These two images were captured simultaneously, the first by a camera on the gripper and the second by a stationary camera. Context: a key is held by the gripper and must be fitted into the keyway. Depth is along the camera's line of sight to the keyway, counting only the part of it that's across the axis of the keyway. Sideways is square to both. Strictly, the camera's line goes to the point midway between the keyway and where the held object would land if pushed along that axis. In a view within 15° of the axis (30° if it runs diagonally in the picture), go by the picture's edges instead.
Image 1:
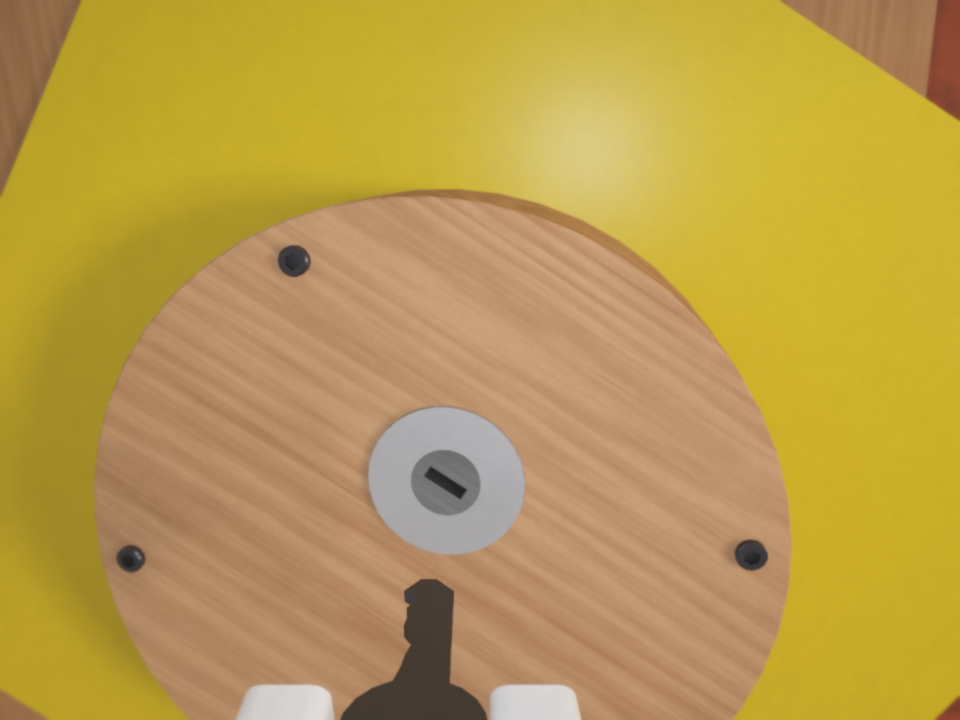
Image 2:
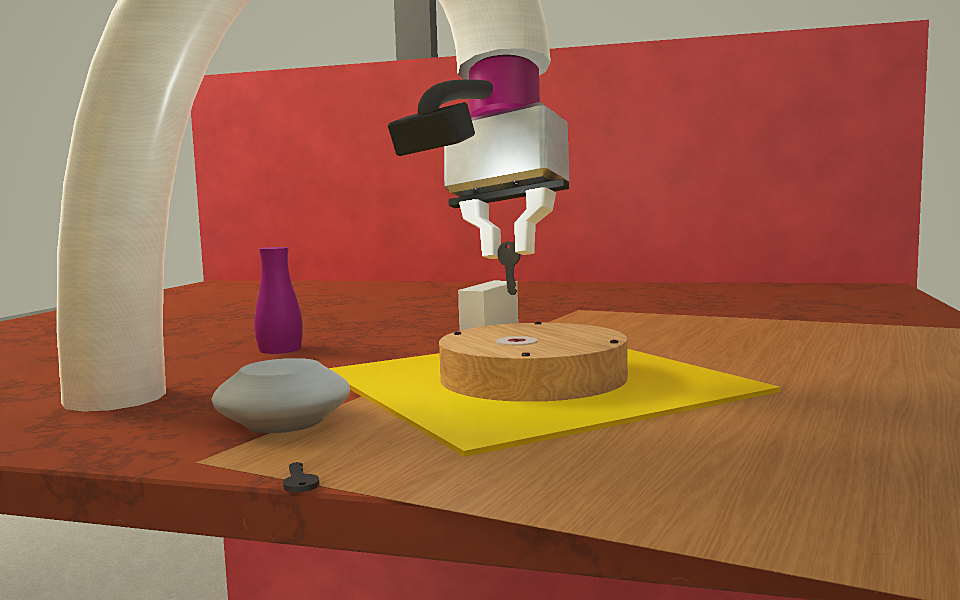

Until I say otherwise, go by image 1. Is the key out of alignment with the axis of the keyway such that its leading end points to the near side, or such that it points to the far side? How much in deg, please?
Near side, 2°
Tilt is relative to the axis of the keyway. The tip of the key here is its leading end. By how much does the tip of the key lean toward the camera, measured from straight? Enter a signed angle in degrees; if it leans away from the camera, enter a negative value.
2°
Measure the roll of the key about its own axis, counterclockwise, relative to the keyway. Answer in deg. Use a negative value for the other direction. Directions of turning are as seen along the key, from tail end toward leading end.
32
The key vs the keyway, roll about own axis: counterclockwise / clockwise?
Counterclockwise
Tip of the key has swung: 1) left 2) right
1
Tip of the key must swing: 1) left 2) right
2
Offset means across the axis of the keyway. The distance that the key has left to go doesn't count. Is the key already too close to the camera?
No
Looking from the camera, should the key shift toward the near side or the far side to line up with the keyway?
Near side
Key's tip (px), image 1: [428, 584]
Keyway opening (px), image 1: [445, 482]
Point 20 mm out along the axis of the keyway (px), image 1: [425, 529]
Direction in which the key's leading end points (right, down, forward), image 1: [0.00, -0.34, 0.94]
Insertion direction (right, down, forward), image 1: [0.13, -0.25, 0.96]
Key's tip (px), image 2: [513, 295]
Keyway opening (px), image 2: [516, 340]
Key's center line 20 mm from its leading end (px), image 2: [510, 268]
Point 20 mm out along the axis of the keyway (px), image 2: [516, 314]
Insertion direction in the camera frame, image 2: [0.03, 0.99, 0.14]
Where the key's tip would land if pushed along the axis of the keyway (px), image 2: [514, 339]
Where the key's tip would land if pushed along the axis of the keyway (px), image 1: [462, 493]
